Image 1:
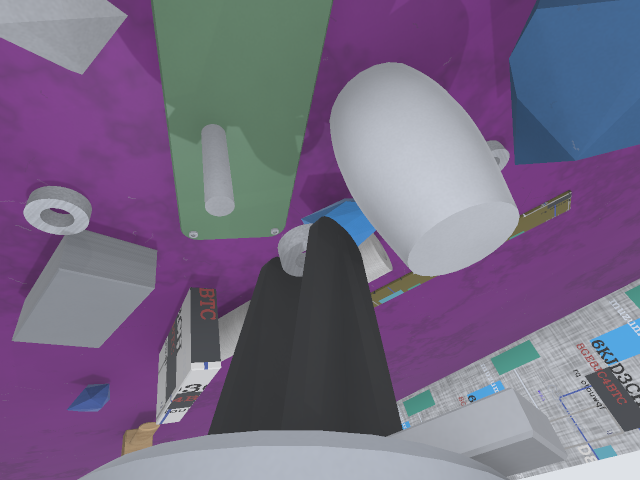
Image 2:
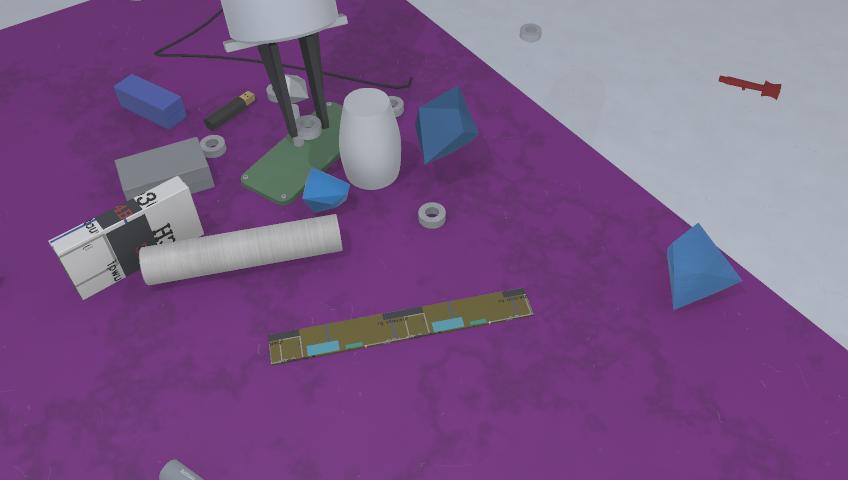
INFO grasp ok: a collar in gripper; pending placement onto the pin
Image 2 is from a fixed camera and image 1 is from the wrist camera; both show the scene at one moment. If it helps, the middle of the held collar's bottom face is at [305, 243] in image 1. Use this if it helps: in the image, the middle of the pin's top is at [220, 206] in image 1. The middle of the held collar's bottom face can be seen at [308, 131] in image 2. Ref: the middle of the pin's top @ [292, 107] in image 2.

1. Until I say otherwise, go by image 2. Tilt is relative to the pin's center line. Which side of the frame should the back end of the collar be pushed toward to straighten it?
Left

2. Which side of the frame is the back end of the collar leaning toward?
Right

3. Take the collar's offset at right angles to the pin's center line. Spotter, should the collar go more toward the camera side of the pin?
No

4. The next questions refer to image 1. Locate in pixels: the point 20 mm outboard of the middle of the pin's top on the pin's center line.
[224, 259]

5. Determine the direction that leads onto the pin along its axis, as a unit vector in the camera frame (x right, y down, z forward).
[-0.24, -0.76, 0.60]

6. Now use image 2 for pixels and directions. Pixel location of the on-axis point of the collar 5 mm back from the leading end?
[307, 126]

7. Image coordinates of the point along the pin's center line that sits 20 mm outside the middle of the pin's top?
[289, 87]

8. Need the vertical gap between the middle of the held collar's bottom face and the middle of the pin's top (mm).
1.7 mm

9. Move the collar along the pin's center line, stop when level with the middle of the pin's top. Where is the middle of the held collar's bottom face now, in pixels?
[308, 133]

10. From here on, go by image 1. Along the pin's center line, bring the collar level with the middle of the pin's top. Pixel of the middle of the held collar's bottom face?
[304, 239]

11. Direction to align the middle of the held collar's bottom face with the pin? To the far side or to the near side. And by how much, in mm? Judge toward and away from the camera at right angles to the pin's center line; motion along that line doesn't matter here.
Near side, 24.1 mm
